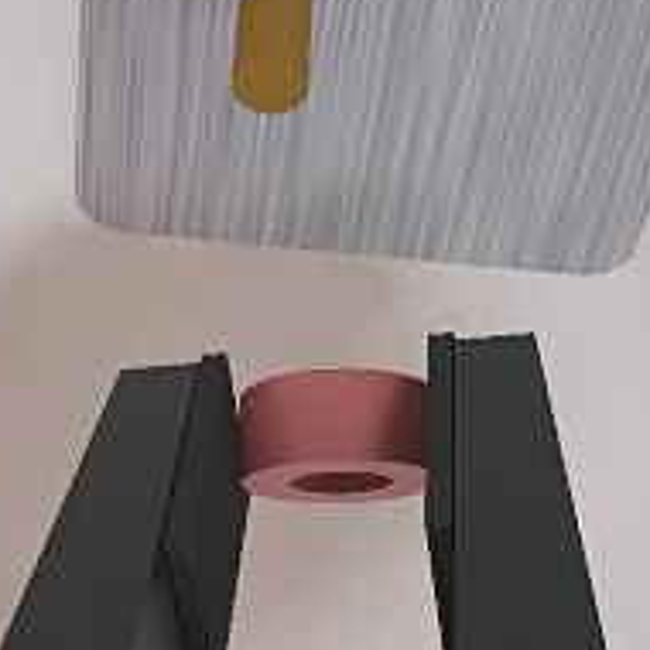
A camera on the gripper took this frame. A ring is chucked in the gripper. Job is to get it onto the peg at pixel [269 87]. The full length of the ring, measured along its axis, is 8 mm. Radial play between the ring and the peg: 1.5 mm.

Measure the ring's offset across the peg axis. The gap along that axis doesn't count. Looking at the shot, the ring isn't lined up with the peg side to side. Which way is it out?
Right

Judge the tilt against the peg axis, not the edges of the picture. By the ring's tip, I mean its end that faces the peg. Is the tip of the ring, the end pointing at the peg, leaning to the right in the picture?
No

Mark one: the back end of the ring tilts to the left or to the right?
right

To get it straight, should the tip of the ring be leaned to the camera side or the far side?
Lean it 23° to the far side.

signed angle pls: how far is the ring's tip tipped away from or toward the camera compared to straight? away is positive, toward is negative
-23°

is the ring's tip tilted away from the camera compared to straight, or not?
no

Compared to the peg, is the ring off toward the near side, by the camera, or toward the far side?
Toward the far side, 32 mm.
